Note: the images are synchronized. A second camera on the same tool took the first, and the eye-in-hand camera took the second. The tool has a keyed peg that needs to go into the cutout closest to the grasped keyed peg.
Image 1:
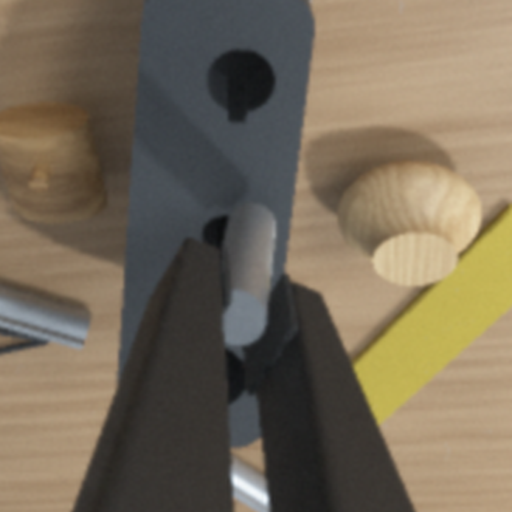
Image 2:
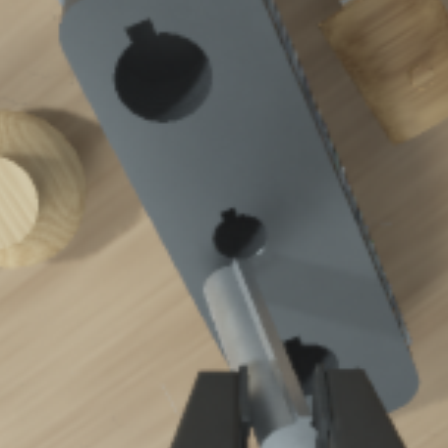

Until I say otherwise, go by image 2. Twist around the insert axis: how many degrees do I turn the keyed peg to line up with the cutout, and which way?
42°, counterclockwise
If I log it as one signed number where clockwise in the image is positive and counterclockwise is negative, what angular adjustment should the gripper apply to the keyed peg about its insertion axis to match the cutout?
-42°
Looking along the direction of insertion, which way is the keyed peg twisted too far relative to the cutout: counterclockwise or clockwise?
clockwise
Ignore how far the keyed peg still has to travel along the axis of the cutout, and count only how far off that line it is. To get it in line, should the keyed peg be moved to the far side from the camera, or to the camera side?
To the camera side, 7.3 mm.
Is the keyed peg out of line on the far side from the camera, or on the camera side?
On the far side from the camera, 7.3 mm.
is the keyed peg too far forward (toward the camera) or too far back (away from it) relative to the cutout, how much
too far back, 7.3 mm
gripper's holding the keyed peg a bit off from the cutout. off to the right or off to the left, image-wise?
to the left
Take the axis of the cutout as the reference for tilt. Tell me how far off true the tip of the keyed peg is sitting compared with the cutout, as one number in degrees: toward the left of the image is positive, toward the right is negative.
8°
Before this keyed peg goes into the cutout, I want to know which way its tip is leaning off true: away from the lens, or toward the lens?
Toward the lens
